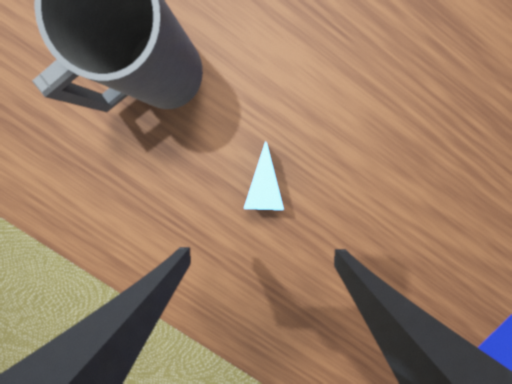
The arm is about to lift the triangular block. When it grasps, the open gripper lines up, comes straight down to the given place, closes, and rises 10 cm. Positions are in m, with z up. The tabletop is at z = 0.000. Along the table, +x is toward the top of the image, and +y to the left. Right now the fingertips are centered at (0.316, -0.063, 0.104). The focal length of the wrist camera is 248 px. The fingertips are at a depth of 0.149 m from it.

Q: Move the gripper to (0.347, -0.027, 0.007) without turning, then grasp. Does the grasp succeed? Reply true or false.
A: false

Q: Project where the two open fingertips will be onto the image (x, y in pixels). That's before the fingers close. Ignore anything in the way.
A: (181, 183) and (269, 183)
